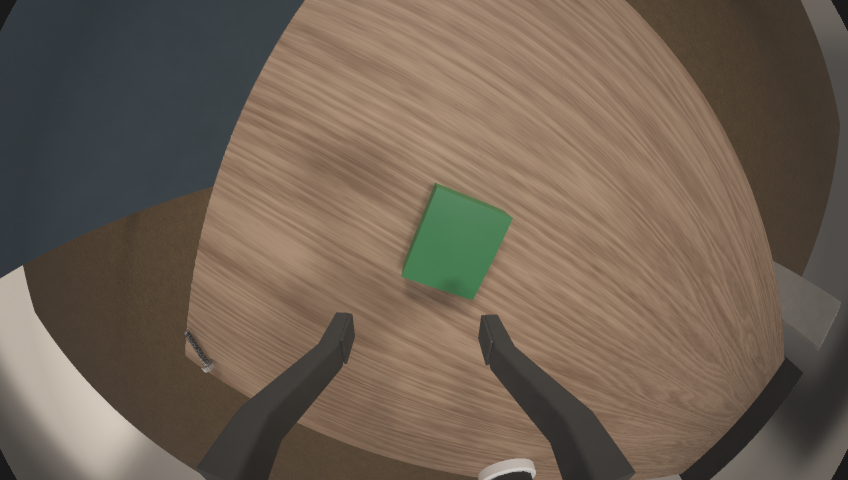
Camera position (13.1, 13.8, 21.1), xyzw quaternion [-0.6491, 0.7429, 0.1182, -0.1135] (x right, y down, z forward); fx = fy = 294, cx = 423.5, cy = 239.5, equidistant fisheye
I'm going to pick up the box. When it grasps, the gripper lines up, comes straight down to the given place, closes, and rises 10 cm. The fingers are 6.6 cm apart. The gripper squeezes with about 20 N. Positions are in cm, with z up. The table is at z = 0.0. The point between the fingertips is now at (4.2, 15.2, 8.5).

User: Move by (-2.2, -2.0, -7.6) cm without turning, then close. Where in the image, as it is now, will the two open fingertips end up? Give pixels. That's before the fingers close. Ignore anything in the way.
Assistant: (404, 288) and (488, 289)

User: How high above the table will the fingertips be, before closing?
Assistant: 1.0 cm

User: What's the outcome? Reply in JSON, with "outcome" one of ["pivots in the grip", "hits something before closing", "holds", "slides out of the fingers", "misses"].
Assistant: {"outcome": "slides out of the fingers"}
